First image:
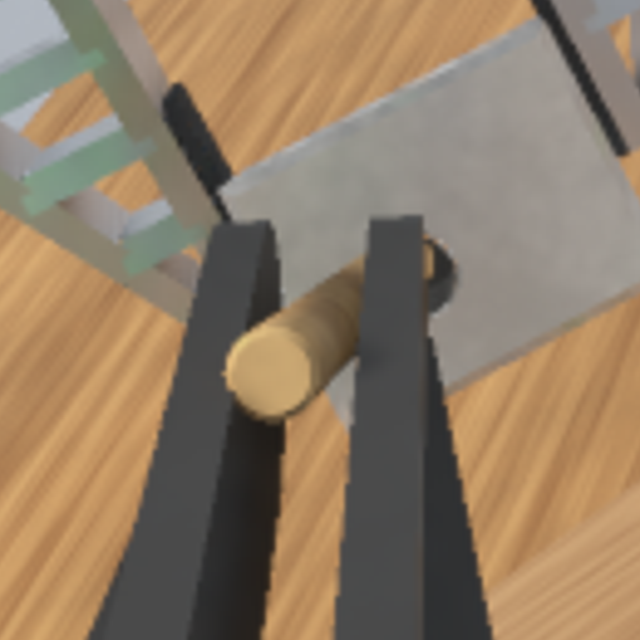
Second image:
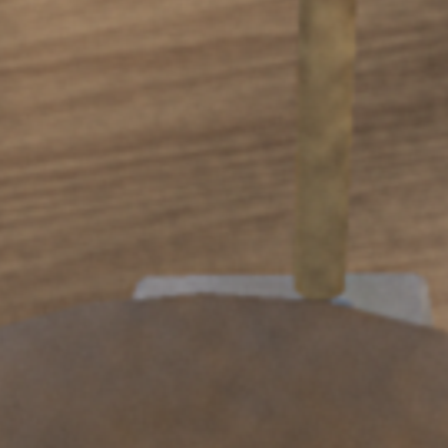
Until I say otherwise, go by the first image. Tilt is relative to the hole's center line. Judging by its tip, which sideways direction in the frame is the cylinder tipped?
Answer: Right
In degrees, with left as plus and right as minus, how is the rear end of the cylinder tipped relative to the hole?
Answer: +4°
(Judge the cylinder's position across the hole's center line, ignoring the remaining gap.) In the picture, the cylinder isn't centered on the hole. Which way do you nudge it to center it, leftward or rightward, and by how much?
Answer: Rightward, 1.0 mm
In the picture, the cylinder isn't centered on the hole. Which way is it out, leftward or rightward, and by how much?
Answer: Leftward, 1.0 mm
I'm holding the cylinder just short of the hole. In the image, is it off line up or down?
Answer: up
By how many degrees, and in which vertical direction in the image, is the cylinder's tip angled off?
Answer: 2° down
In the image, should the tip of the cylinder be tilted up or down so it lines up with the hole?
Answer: up
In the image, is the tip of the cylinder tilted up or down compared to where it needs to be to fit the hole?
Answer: down
